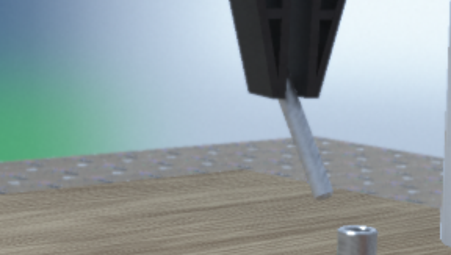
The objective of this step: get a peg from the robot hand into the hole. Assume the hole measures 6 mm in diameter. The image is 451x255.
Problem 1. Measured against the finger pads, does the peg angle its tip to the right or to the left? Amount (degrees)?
11 degrees right
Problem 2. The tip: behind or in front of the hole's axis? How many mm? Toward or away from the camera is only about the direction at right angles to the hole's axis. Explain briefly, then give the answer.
Tip at (325, 198), hole at (357, 229)
Gap along the axis ≈ 4.8 mm
Pushed straight in, it lands at (324, 217)
Its miss has a component of 9.9 px away from the viewer
Scale that way ≈ 0.77 px/mm
Offset = 9.9 / 0.77 = 12.9 mm
So: 12.9 mm behind
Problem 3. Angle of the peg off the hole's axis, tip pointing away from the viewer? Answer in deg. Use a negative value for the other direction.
-19
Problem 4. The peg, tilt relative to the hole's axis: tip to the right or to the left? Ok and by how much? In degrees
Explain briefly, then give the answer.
Tip at (325, 198)
20 mm back along its center line: (297, 123)
If it were straight, that would be at (328, 117)
The difference has a component of 31.4 px to the left
At about 4.08 px/mm, that's 31.4 / 4.08 = 7.7 mm
Its tail end leans asin(7.7 / 20) = 23° that way, so its tip points to the right
So: 23 degrees right
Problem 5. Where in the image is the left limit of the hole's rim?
(345, 228)
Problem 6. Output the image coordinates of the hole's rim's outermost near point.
(358, 231)
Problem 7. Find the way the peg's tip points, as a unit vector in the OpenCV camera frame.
[0.34, 0.93, -0.14]
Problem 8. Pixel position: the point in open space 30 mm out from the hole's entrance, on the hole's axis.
(363, 103)
